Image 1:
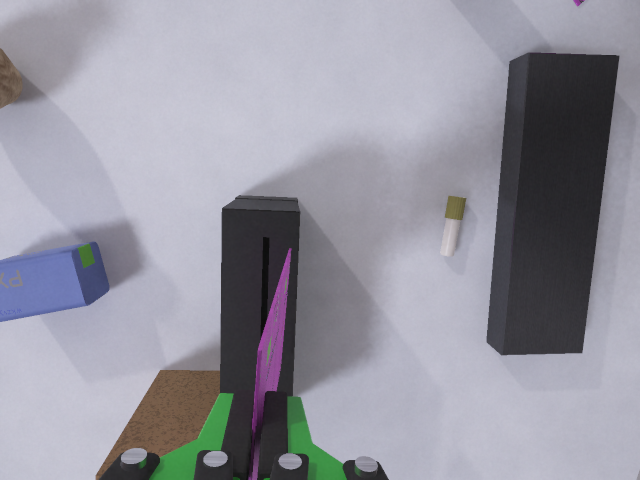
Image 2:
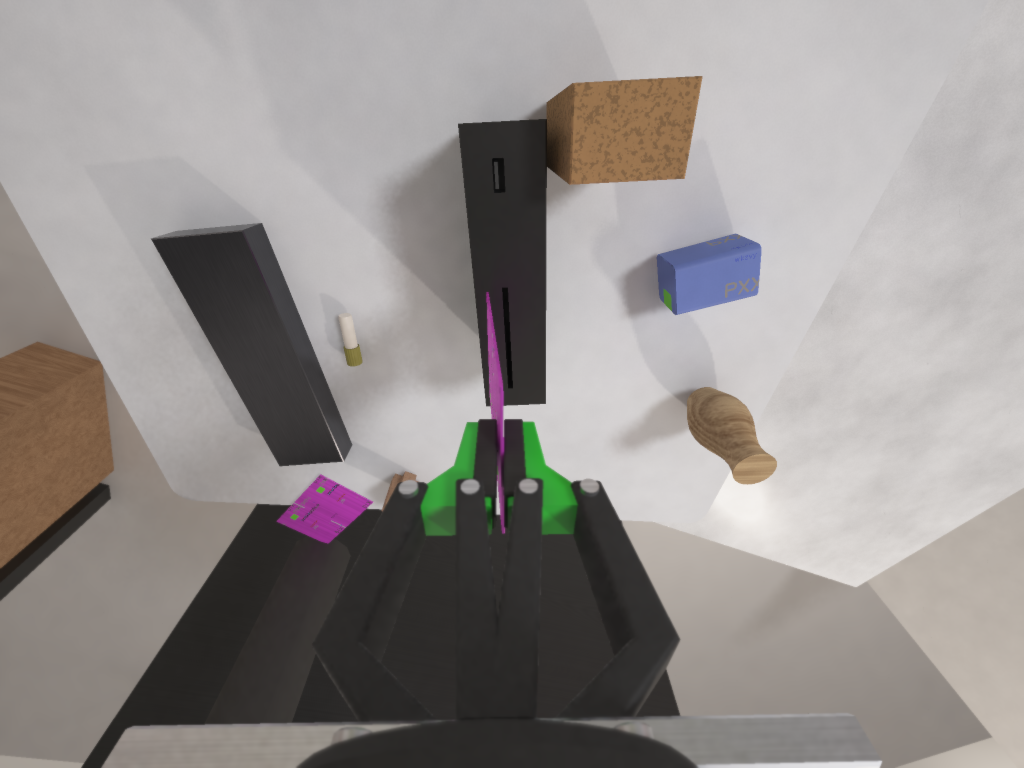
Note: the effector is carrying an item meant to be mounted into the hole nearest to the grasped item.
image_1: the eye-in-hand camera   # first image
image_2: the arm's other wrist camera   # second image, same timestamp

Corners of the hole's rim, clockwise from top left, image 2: [501, 287], [507, 287], [513, 388], [508, 388]
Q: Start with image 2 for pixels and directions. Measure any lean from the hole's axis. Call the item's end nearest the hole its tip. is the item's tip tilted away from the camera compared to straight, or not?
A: yes
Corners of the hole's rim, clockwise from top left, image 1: [263, 237], [269, 237], [265, 358], [259, 358]
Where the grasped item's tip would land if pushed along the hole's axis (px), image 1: [285, 303]
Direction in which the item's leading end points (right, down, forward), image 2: [-0.10, -0.48, 0.87]
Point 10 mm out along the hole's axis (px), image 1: [263, 307]
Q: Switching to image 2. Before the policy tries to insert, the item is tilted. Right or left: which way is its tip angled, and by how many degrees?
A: Left, 4 degrees
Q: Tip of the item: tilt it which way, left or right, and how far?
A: 4° to the right
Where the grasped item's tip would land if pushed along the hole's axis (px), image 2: [489, 339]
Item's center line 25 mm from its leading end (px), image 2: [491, 371]
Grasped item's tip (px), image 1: [284, 309]
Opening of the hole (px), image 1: [264, 299]
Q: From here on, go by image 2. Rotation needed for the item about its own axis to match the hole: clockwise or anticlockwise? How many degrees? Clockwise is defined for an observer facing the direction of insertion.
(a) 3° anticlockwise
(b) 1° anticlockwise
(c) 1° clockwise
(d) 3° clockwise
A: a
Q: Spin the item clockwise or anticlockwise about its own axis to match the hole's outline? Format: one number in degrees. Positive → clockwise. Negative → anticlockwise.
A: -3
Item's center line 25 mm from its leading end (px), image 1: [279, 336]
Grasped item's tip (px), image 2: [489, 347]
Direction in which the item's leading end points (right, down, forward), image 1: [0.01, -0.23, 0.97]
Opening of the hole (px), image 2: [508, 341]
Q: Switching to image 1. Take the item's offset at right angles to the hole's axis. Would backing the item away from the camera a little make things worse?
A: Yes
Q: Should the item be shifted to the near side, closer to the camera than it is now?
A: Yes
